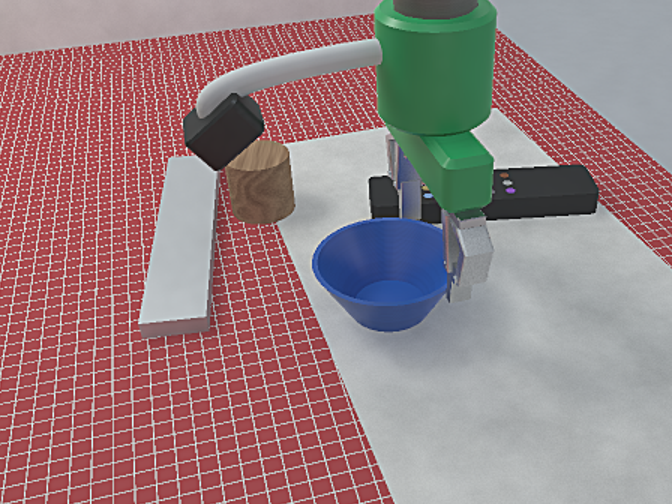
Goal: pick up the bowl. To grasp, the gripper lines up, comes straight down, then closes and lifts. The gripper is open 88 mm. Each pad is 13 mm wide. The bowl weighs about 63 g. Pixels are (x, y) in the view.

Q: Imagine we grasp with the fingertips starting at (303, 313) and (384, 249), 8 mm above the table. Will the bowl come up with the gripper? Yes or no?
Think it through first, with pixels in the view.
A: Way in: clear.
The fingers overlap it by 31 mm from their tips.
They meet a corner or a slope.
That's too steep for friction to hold.
Answer: No
